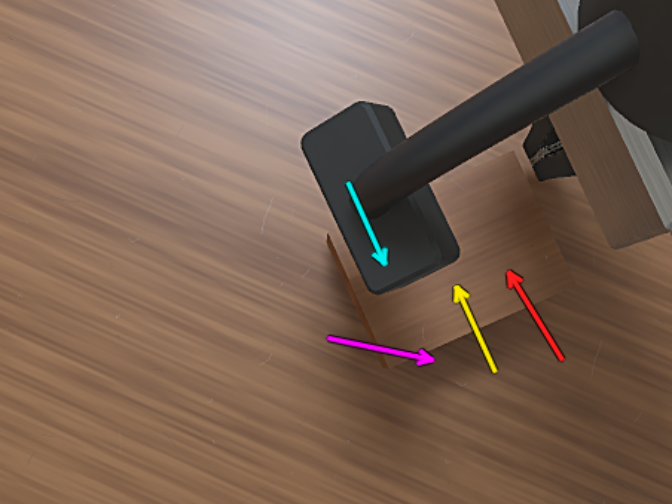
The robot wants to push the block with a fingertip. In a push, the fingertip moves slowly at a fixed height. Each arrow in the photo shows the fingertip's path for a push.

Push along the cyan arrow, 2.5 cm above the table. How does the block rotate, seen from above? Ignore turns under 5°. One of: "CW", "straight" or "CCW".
CCW
